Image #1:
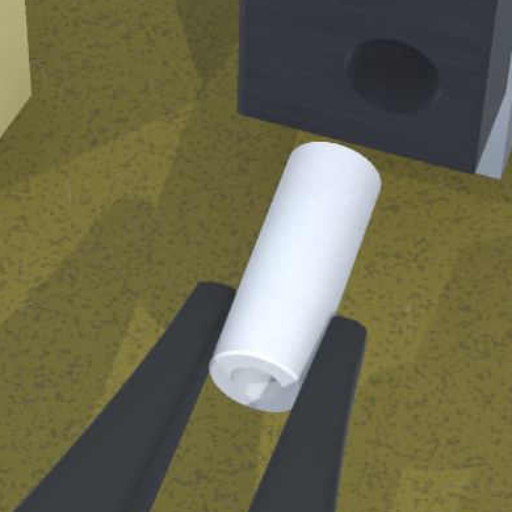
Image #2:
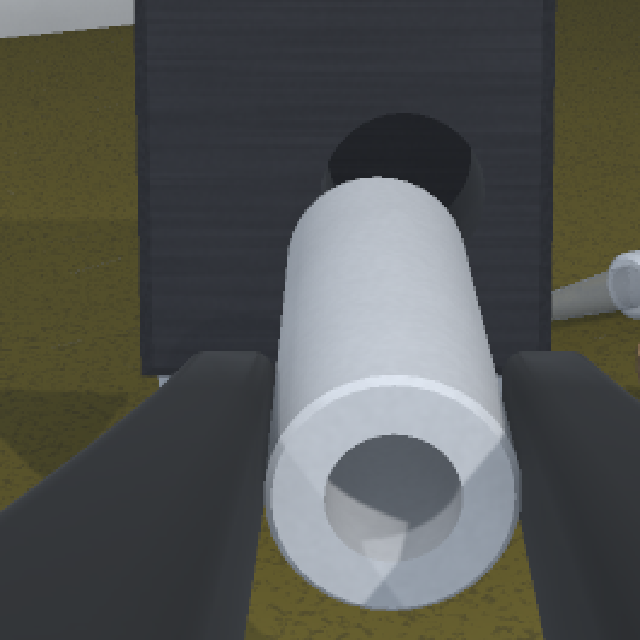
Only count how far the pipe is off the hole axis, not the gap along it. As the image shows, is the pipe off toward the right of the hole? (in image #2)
No
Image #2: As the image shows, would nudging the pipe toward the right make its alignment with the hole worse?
No
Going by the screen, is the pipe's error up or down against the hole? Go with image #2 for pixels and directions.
The error is down on the screen.
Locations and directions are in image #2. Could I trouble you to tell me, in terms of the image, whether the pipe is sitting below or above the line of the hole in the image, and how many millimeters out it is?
Below, 1 mm
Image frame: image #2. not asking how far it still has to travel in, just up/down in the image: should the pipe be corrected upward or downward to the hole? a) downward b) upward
b
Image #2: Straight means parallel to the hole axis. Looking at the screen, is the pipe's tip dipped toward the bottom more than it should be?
No
